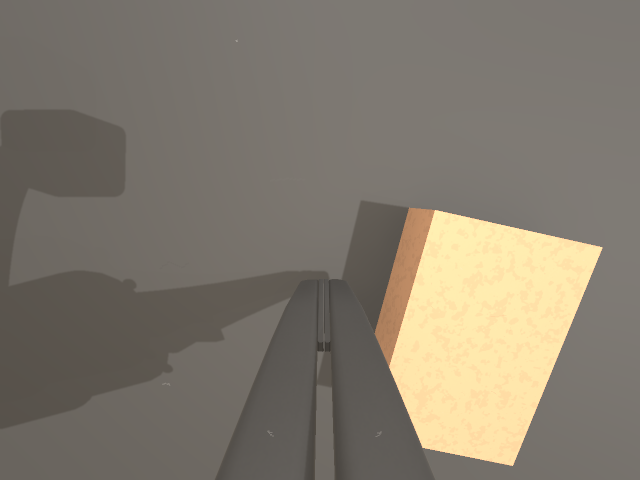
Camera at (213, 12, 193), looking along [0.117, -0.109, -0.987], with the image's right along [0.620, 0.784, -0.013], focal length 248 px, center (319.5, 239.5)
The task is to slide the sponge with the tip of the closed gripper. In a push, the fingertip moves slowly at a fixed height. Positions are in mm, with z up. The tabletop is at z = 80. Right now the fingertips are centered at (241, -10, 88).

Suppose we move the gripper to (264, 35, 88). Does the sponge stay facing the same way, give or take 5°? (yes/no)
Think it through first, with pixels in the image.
The push goes from (323, 283) to (439, 260).
In the image, it goes mostly right.
The center of mass is at (458, 330). Projected to the push's height, it's at (452, 325).
The push's line passes above the center of mass.
Pushing right, above the center of mass, turns it clockwise.
Answer: no
